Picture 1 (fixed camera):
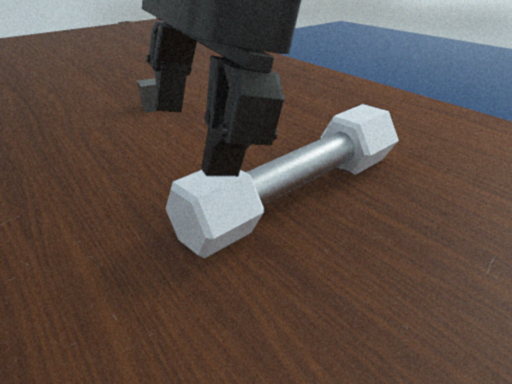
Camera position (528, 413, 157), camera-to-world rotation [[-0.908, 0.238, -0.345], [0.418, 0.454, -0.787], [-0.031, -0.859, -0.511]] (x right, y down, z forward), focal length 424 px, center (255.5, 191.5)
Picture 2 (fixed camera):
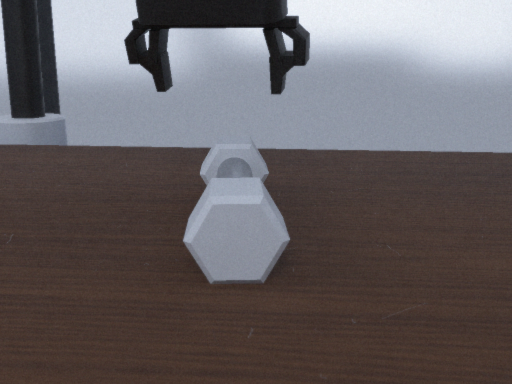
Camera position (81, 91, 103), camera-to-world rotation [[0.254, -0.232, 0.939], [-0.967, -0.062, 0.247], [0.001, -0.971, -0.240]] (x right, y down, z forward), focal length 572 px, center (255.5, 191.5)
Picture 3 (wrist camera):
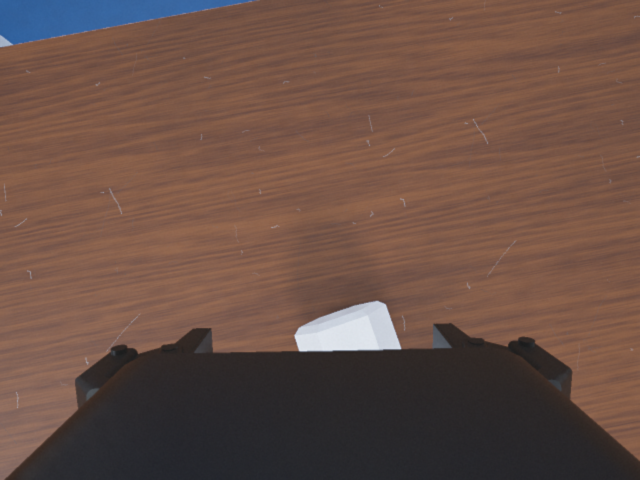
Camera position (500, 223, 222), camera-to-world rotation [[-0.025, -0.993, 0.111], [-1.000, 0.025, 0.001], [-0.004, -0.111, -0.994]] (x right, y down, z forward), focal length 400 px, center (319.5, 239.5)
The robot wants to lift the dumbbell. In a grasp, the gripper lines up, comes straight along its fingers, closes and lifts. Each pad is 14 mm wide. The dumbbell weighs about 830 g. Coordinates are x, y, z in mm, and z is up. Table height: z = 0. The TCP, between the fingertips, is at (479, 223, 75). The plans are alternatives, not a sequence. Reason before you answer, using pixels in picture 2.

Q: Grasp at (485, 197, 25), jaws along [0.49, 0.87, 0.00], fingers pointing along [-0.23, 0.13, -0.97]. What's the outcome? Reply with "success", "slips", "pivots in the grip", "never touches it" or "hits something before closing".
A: Open fingertips: (220, 152) and (296, 166)
Their height above the table: 25 mm
Way in: clear.
The fingers overlap it by 15 mm from their tips.
They meet a corner or a slope.
That's too steep for friction to hold.
Answer: slips

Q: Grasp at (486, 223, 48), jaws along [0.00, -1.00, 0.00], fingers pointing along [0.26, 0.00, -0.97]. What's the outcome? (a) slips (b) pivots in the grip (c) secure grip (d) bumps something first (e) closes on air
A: Open fingertips: (174, 124) and (275, 128)
Their height above the table: 48 mm
Way in: clear.
Between the pads: nothing. They close 5 mm short of it.
Answer: e

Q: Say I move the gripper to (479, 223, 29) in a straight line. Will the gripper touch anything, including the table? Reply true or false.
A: Path of the gripper's tip: (220, 90) to (220, 153)
Height above the table: 75 mm to 29 mm
Nothing is in the way.
Answer: false
